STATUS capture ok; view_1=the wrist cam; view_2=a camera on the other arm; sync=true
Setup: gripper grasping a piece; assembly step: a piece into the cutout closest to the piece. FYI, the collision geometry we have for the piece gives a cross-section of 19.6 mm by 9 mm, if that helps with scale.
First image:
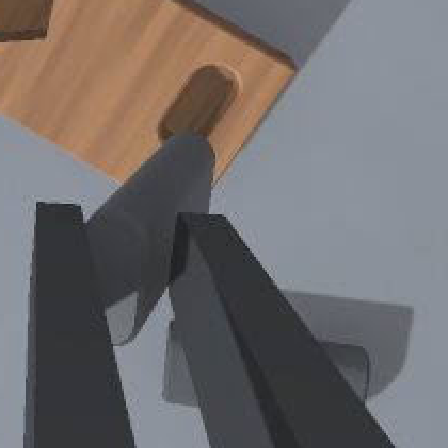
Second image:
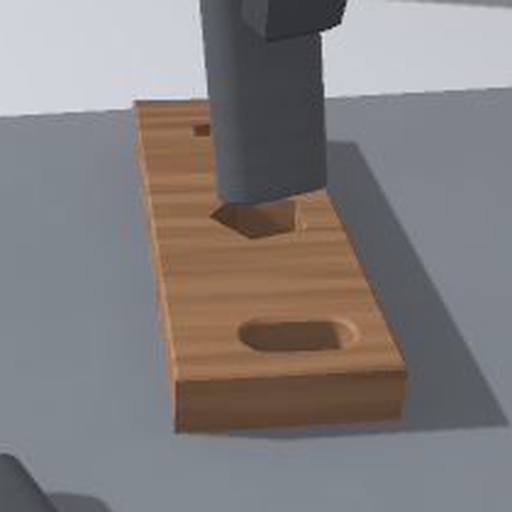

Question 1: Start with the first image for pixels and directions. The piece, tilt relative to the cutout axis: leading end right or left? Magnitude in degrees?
right, 15°
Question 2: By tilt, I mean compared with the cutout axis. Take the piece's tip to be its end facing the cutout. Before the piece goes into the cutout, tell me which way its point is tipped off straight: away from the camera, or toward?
Away
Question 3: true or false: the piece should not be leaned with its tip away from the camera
true
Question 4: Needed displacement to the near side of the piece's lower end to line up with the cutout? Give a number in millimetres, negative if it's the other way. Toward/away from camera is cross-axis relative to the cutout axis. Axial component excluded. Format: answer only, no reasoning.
5
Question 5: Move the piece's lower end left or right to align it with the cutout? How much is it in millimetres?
right, 4 mm
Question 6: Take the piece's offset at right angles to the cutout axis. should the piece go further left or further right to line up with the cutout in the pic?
further right
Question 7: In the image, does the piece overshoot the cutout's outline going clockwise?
No.
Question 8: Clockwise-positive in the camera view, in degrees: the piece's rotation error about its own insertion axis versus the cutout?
-25°
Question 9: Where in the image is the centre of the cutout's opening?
(199, 109)
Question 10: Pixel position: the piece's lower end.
(185, 184)
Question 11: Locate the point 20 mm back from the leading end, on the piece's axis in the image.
(154, 224)
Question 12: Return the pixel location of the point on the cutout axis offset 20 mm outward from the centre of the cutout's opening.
(204, 144)
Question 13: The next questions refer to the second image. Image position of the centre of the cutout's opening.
(299, 333)
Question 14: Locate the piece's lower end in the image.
(273, 194)
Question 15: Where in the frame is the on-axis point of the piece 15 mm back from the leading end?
(267, 98)
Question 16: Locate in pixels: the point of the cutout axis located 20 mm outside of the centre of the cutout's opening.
(307, 231)
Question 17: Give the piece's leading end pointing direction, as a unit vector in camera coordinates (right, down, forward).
[0.07, 0.93, 0.35]
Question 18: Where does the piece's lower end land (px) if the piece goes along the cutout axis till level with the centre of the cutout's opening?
(265, 334)
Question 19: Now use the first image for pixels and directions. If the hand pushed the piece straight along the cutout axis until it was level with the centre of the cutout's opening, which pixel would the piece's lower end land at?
(182, 132)
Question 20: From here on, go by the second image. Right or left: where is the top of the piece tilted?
left
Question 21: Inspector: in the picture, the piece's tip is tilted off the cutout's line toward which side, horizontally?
Right
